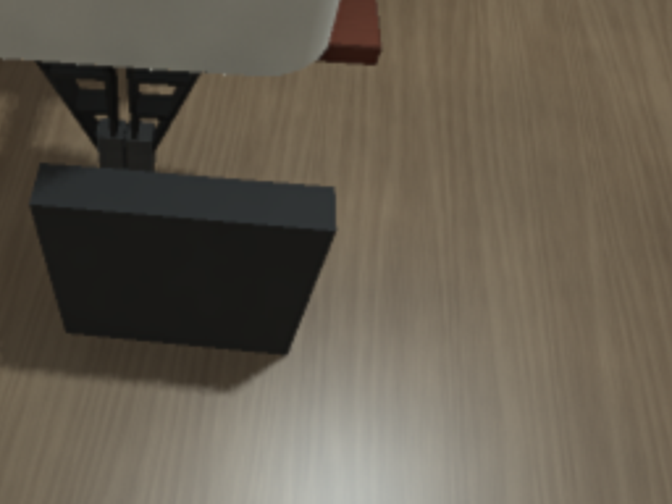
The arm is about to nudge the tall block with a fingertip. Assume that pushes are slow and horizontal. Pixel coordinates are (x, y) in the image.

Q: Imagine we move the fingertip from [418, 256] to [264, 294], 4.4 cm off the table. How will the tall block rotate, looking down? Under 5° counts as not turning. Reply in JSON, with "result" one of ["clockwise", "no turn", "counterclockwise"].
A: {"result": "clockwise"}
